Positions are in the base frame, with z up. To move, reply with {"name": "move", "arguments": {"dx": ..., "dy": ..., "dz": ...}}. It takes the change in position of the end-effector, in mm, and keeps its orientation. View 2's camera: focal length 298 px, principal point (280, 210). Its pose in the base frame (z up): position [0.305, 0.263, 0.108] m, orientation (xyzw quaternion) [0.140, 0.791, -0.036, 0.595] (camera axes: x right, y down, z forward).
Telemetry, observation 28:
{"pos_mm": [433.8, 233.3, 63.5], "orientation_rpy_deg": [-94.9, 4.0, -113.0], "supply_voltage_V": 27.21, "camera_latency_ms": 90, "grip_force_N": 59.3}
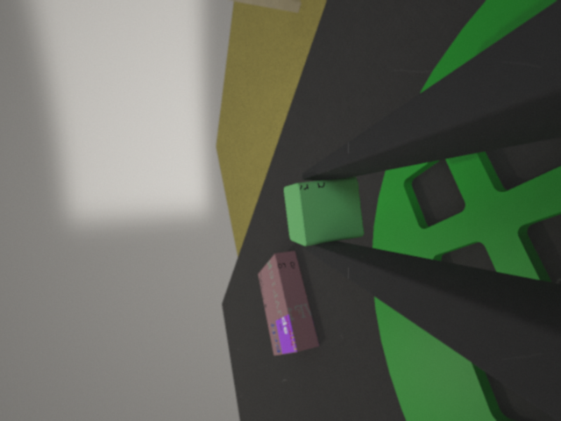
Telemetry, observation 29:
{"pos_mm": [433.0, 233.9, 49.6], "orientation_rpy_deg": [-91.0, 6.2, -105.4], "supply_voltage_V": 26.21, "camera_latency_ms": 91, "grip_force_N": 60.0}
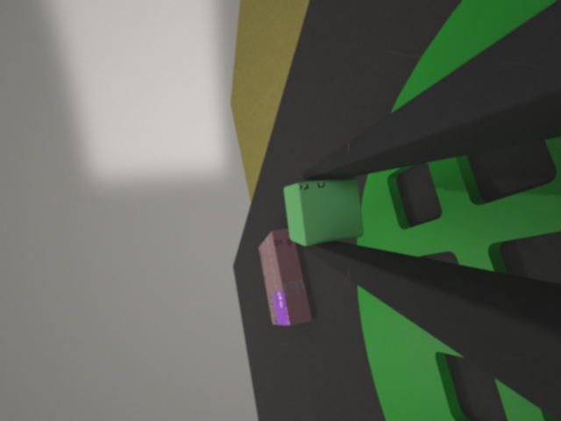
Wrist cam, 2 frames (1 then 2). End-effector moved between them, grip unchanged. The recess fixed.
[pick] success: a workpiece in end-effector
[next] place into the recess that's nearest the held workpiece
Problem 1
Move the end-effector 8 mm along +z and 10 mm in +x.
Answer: {"name": "move", "arguments": {"dx": 10.0, "dy": 0.0, "dz": 8.0}}
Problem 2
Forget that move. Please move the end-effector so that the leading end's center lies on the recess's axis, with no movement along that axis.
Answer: {"name": "move", "arguments": {"dx": -8.2, "dy": -0.3, "dz": 0.0}}
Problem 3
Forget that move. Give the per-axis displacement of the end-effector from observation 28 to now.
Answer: [-0.8, 0.6, -13.9]
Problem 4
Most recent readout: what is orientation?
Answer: [-91.0, 6.2, -105.4]
